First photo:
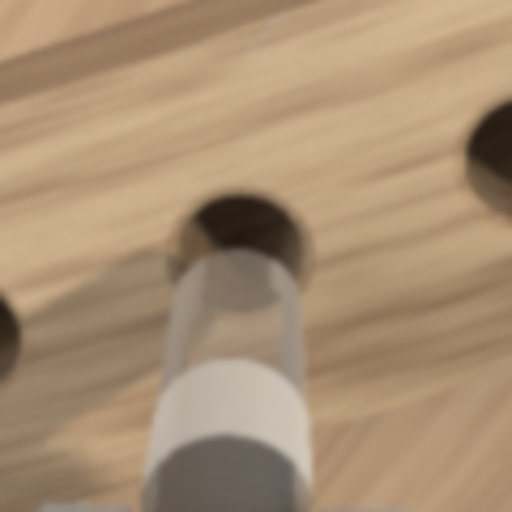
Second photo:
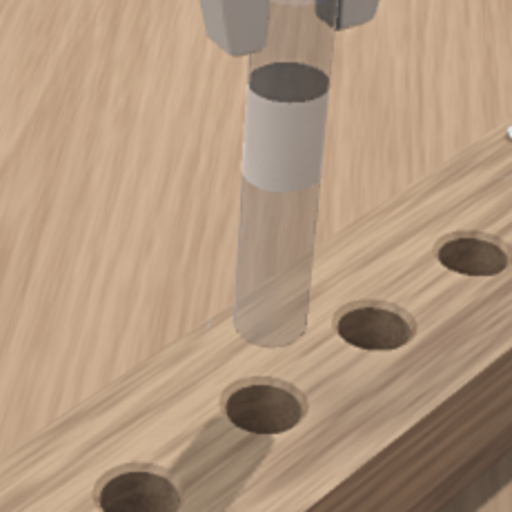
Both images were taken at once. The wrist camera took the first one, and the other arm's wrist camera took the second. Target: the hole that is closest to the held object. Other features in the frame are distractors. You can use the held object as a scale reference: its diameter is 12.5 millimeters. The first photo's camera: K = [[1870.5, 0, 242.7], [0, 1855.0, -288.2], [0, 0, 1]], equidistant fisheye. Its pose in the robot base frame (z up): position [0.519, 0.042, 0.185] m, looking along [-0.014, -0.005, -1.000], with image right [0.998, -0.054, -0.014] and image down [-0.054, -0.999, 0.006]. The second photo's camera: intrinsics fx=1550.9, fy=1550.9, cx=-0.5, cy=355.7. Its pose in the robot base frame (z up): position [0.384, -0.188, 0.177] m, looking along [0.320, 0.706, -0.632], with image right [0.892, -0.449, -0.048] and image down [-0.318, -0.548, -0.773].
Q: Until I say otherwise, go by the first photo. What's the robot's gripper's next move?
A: It's lined up and straight, so push it straight in.
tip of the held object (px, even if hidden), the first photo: (237, 307)
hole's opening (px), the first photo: (240, 256)
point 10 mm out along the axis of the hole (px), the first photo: (238, 285)
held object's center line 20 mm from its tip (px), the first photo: (233, 379)
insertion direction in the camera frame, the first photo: [0.01, -0.01, 1.00]
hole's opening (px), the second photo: (263, 404)
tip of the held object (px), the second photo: (269, 327)
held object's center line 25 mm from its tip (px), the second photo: (278, 206)
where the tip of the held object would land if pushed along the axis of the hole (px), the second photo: (263, 404)
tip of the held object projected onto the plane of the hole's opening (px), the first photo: (240, 255)
